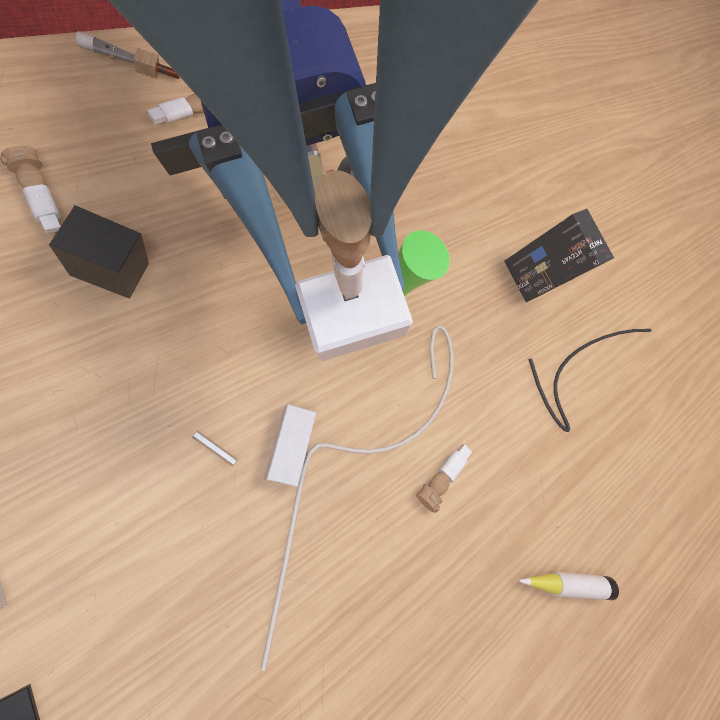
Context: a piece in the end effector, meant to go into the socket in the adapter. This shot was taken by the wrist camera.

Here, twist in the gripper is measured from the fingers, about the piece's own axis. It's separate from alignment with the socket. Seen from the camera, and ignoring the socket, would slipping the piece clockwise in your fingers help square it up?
Yes
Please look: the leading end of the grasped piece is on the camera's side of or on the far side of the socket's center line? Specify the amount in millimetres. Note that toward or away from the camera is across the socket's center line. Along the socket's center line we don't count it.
Camera's side, 1.8 mm
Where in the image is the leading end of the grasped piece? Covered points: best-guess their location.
[348, 287]
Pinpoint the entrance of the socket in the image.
[348, 287]
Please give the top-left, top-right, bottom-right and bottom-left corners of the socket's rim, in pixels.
[337, 278], [351, 274], [359, 297], [344, 301]
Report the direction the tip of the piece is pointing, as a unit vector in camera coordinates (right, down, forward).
[0.00, 0.17, 0.99]
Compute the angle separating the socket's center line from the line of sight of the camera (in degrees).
20°
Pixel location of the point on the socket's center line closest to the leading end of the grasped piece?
[347, 283]
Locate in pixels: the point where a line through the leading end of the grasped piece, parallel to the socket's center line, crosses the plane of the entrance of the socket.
[348, 291]
